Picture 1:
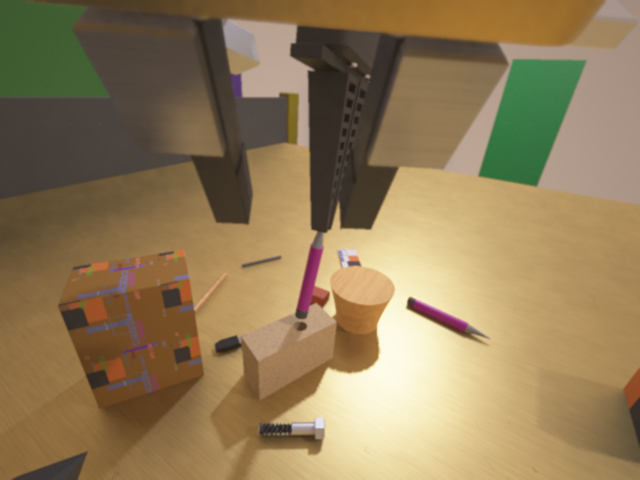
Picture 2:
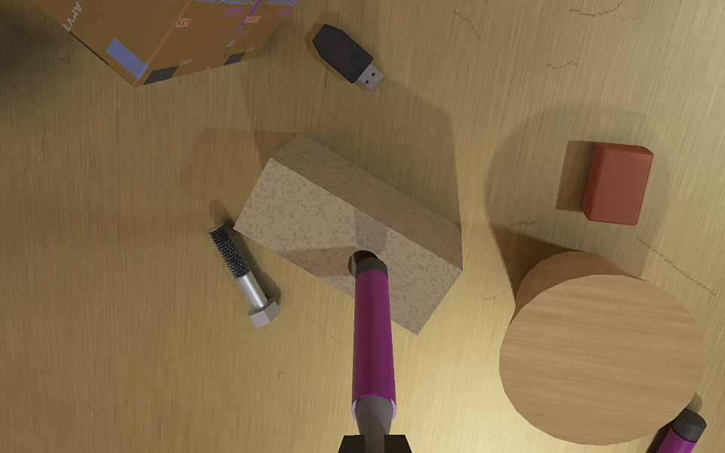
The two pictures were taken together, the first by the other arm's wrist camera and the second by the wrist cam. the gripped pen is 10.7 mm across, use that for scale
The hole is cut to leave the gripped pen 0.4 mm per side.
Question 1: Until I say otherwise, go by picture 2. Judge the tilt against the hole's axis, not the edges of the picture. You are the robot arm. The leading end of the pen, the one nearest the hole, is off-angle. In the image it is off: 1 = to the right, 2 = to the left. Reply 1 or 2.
2
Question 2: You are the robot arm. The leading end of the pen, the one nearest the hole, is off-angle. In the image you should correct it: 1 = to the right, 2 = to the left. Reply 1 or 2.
1
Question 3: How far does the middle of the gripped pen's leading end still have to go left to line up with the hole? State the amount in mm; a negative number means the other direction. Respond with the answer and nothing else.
2.9
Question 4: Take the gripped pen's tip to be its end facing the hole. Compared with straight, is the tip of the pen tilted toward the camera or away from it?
The tip is tilted 4° toward the camera.
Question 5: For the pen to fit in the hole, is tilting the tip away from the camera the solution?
Yes
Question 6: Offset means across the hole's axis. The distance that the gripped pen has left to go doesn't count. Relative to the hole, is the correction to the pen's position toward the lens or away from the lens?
Away from the lens
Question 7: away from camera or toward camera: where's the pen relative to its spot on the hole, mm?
toward camera, 2.6 mm
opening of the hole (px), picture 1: (300,326)
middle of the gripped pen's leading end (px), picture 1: (300,316)
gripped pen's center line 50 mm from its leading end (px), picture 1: (312,264)
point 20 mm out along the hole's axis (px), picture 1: (301,307)
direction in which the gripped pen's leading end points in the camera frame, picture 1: [-0.21, 0.91, 0.36]
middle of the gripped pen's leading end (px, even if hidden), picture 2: (371,270)
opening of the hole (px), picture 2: (364,265)
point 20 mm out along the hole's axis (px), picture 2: (355,290)
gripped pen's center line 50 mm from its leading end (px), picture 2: (373,365)
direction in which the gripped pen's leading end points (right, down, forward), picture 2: [0.01, -0.43, 0.90]
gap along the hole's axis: 7.2 mm
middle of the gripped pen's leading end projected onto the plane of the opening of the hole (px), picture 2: (374,261)
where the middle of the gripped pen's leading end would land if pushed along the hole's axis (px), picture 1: (300,322)
